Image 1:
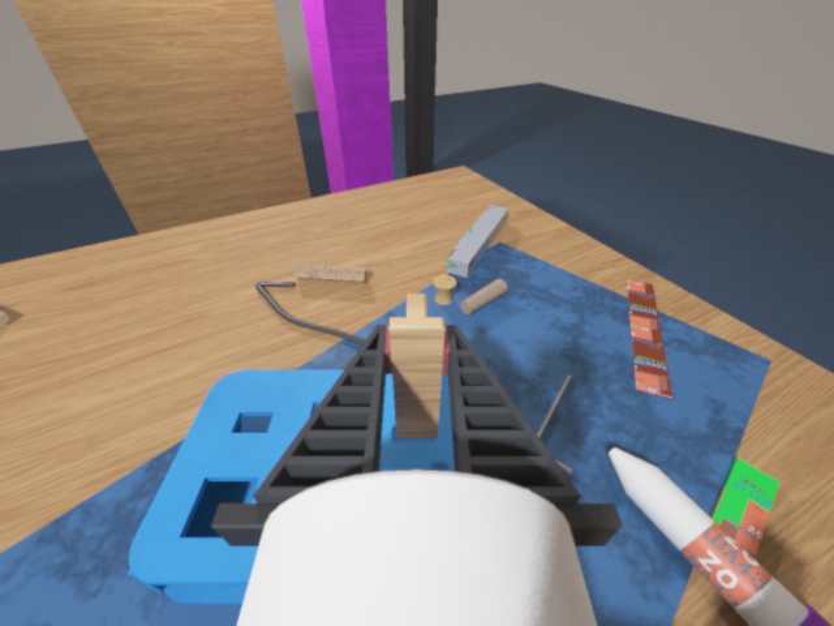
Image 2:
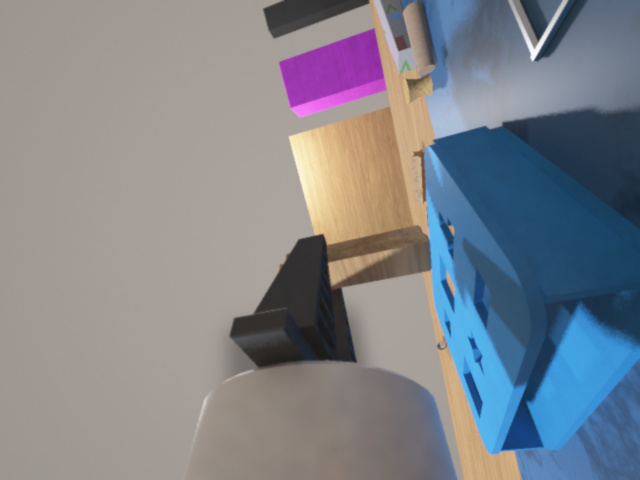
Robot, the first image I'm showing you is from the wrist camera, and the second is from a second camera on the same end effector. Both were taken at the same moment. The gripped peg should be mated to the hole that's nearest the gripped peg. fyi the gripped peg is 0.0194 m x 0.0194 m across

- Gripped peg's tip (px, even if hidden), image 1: (417, 421)
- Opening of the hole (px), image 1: (413, 422)
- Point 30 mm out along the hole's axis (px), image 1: (412, 386)
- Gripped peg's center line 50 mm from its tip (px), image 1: (417, 351)
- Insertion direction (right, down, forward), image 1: [0.00, 0.75, 0.66]
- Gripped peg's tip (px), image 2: (425, 242)
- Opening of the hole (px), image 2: (446, 231)
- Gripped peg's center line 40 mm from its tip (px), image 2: (345, 259)
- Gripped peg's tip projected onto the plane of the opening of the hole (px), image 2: (450, 237)
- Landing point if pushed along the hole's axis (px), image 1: (417, 434)

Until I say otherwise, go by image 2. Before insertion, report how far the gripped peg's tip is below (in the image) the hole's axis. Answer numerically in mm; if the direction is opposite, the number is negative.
+3.5

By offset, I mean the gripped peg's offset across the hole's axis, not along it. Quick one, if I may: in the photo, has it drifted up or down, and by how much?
Down, 3.5 mm

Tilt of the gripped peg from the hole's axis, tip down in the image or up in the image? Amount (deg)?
0 degrees

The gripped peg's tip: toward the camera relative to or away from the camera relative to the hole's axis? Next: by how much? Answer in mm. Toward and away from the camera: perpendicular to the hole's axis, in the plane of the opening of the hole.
Toward, 6.4 mm
